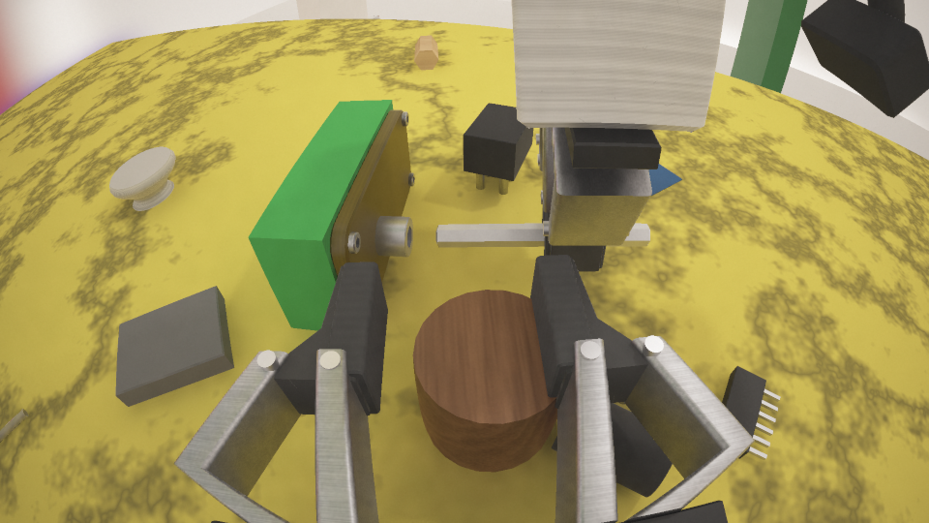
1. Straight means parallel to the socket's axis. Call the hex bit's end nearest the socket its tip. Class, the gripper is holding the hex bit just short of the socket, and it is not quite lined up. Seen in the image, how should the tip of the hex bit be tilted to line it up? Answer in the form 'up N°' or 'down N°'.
up 3°
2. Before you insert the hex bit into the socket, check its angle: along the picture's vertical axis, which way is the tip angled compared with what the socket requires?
Down
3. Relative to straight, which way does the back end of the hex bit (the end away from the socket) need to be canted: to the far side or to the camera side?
Far side
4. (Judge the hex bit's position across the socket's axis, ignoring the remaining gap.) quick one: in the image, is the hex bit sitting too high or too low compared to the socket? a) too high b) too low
a
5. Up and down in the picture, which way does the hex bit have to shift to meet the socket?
Down
